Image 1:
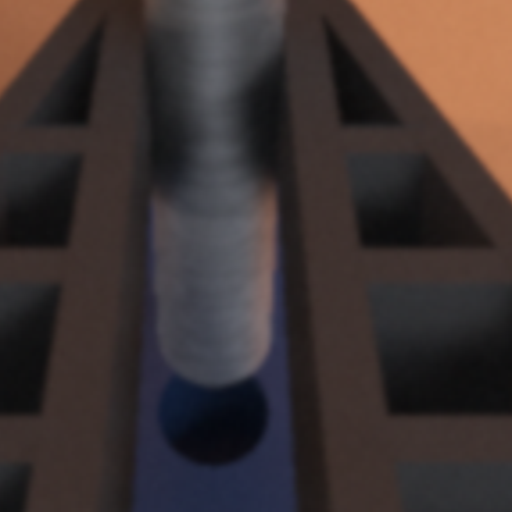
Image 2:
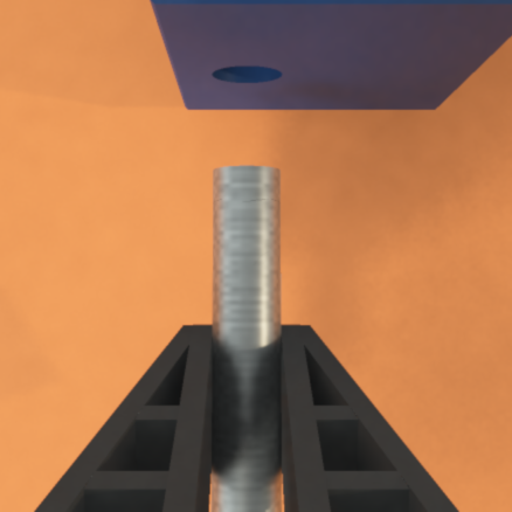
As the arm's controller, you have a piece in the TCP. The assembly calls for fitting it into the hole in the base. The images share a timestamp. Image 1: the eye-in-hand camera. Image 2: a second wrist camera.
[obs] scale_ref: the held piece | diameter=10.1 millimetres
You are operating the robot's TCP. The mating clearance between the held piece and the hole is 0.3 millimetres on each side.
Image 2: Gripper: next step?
It's lined up and straight, so guide it straight in.
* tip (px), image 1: (214, 332)
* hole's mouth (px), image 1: (213, 411)
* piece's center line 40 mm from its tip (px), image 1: (214, 51)
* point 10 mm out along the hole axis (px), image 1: (213, 357)
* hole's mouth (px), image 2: (247, 74)
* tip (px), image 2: (246, 170)
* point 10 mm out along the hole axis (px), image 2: (247, 139)
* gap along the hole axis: 14.6 mm
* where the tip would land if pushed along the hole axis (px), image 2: (246, 74)
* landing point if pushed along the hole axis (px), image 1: (214, 412)

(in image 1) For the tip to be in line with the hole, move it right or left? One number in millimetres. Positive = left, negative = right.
0.1
